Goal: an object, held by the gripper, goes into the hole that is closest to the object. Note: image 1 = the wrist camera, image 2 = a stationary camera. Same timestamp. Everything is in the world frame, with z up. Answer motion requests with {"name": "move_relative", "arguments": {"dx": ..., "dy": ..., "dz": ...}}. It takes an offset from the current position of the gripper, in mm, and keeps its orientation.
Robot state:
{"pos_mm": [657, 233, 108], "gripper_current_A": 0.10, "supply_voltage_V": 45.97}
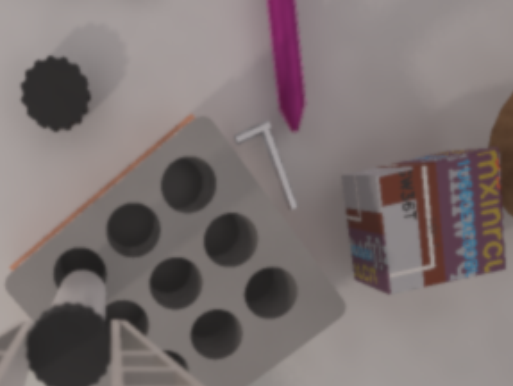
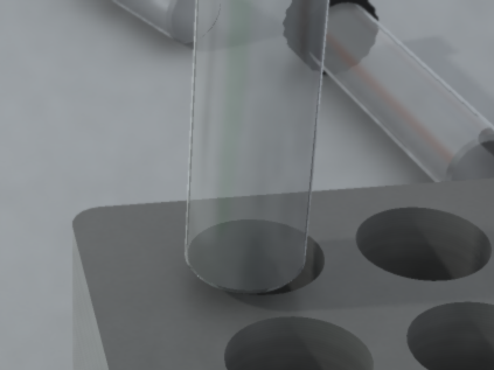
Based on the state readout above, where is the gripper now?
[657, 233, 108]

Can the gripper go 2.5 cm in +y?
{"name": "move_relative", "arguments": {"dx": 0, "dy": 25, "dz": 0}}

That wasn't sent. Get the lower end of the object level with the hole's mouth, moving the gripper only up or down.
{"name": "move_relative", "arguments": {"dx": 0, "dy": 0, "dz": -3}}
